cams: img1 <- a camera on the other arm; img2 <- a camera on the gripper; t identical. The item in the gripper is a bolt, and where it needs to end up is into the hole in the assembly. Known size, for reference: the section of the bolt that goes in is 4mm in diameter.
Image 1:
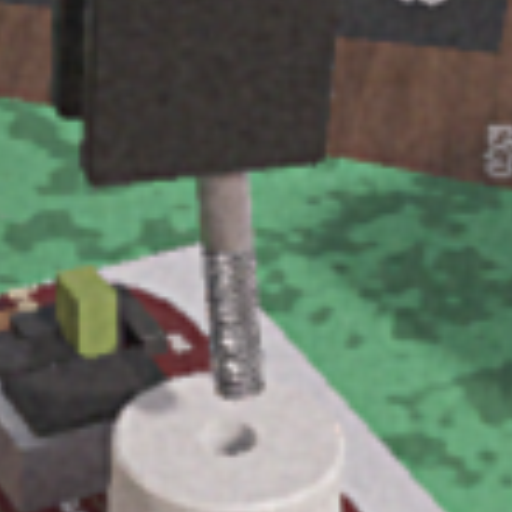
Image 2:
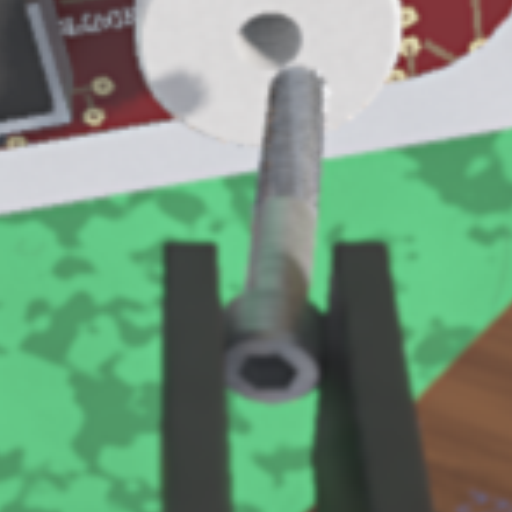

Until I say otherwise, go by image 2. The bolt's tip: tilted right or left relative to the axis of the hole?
right
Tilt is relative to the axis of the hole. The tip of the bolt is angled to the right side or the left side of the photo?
It is angled to the right side.
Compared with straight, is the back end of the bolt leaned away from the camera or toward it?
Away from the camera
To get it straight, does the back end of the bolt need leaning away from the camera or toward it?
Toward the camera
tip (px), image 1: (239, 389)
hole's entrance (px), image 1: (228, 437)
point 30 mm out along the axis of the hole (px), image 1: (251, 92)
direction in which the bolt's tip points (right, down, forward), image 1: [0.10, 0.81, 0.58]
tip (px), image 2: (298, 87)
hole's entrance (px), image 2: (269, 41)
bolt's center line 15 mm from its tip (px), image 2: (281, 249)
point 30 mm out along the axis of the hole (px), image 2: (301, 343)
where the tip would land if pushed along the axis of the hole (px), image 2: (292, 40)
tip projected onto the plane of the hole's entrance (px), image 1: (235, 449)
